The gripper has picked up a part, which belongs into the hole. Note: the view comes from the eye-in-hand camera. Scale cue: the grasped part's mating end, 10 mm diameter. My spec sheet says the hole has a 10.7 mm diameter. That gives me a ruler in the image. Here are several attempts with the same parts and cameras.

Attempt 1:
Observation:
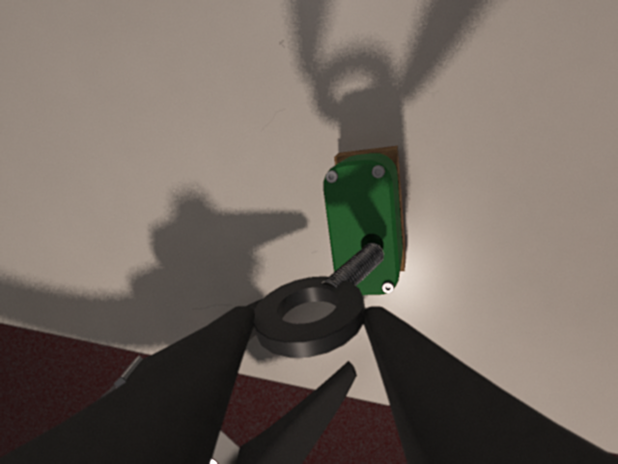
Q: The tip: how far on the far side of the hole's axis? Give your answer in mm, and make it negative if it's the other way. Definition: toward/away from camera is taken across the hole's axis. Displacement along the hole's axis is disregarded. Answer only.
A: 0
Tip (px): (374, 252)
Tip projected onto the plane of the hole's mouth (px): (376, 246)
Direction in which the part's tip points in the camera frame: [0.61, -0.40, 0.68]

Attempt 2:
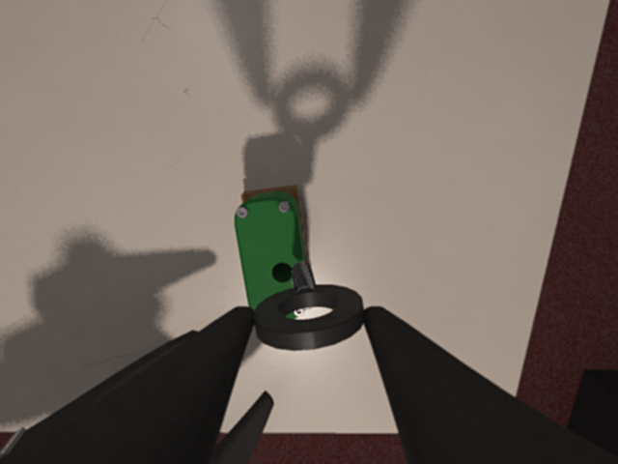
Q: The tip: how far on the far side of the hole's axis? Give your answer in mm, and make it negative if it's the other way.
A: -5
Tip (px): (301, 270)
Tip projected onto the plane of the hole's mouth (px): (302, 265)
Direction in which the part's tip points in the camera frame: [-0.07, -0.21, 0.98]

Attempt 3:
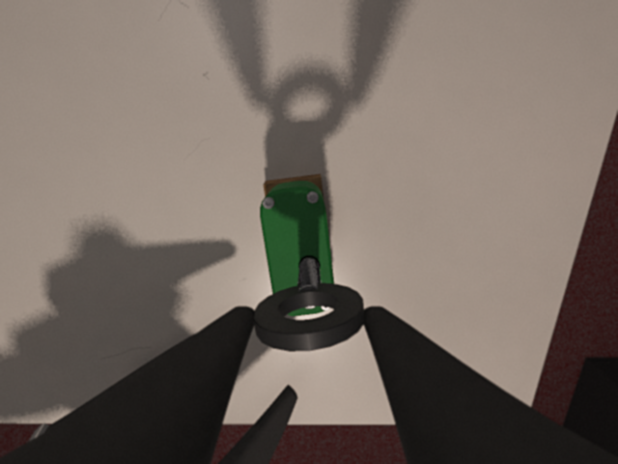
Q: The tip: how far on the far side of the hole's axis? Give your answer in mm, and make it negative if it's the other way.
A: 0
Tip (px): (309, 267)
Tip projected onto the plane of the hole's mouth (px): (309, 265)
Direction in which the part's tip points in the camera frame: [0.00, -0.24, 0.97]

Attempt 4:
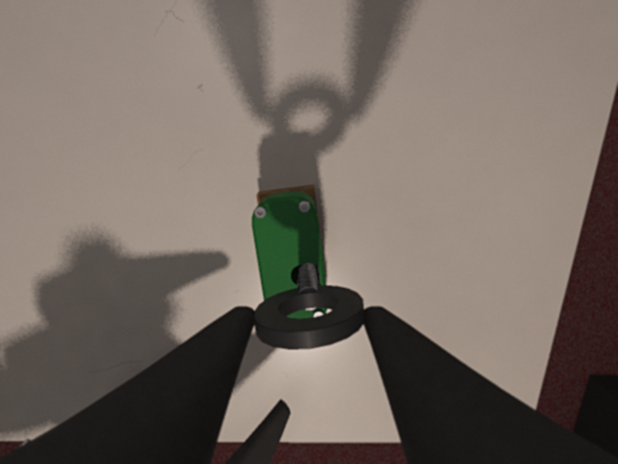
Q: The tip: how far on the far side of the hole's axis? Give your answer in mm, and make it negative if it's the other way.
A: -2
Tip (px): (309, 272)
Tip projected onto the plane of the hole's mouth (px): (309, 272)
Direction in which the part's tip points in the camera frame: [0.00, -0.19, 0.98]

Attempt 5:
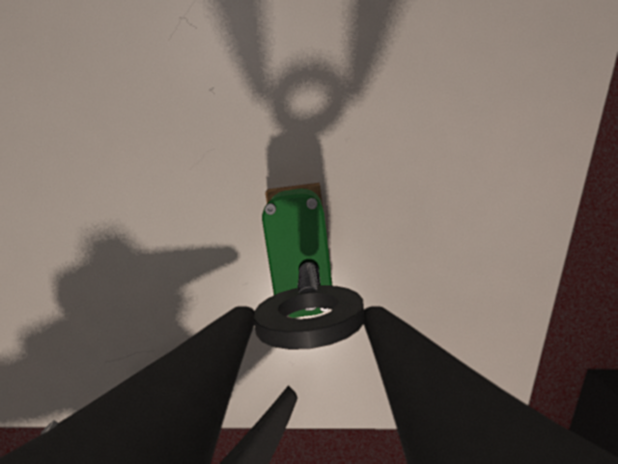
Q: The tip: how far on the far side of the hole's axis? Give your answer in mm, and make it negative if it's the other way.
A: -2
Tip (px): (309, 272)
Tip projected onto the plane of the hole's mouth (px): (309, 265)
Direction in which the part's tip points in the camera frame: [0.00, -0.19, 0.98]

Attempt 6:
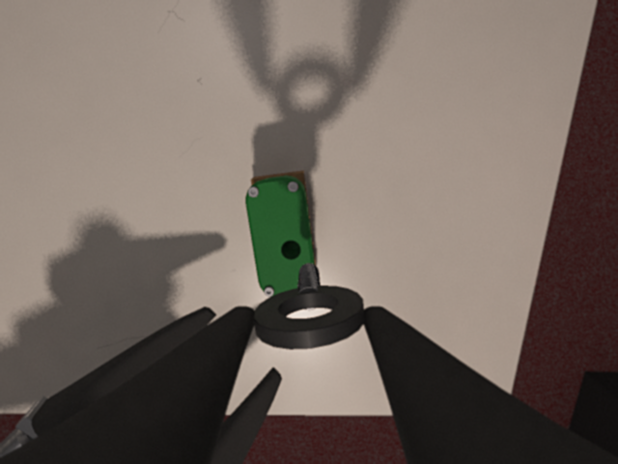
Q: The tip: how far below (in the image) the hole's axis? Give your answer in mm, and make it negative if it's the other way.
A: +6
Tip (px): (309, 272)
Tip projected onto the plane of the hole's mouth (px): (309, 261)
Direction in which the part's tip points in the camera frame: [0.00, -0.19, 0.98]

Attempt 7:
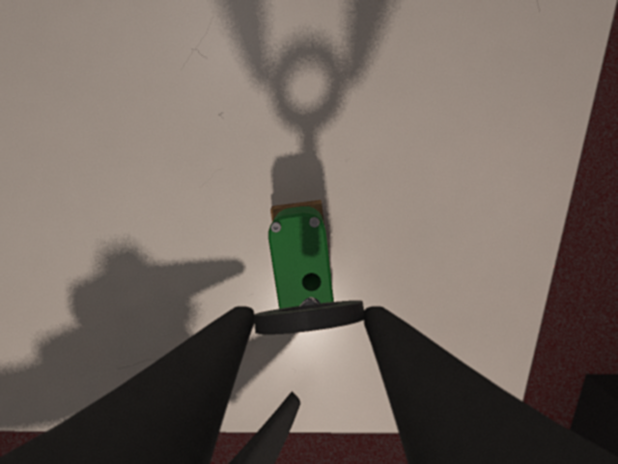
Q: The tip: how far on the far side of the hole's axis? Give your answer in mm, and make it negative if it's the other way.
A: +4
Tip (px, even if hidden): (311, 307)
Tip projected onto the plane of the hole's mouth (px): (311, 288)
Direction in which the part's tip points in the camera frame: [0.02, 0.15, 0.99]

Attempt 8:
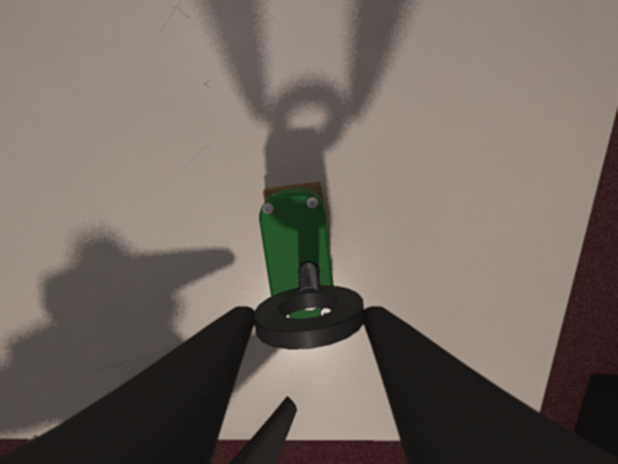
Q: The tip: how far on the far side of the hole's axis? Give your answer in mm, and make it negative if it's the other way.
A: 0
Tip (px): (309, 272)
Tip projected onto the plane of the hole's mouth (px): (309, 271)
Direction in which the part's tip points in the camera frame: [0.00, -0.19, 0.98]
